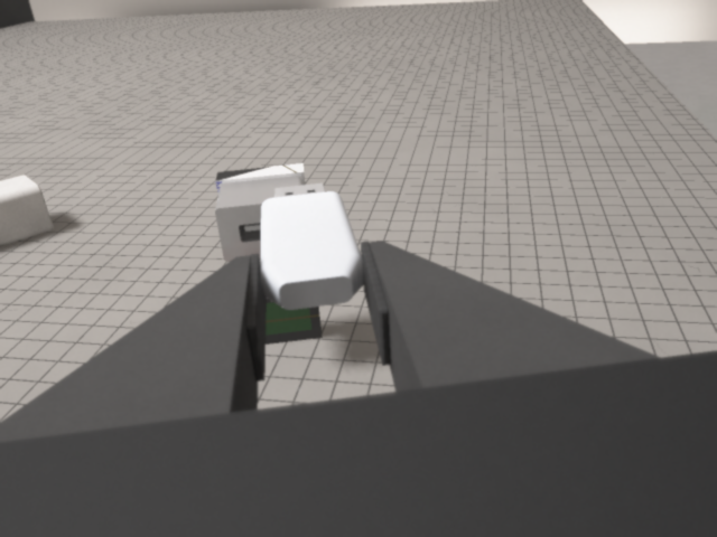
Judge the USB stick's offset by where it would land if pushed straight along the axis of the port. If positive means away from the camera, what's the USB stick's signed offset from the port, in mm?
-14 mm

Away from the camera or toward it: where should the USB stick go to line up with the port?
Away from it

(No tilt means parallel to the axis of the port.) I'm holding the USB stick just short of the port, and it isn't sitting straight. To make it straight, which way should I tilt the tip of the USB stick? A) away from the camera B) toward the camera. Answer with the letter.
B

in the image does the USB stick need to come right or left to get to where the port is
left

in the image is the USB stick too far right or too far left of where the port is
too far right

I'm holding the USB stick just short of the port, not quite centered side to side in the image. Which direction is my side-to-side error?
Rightward.
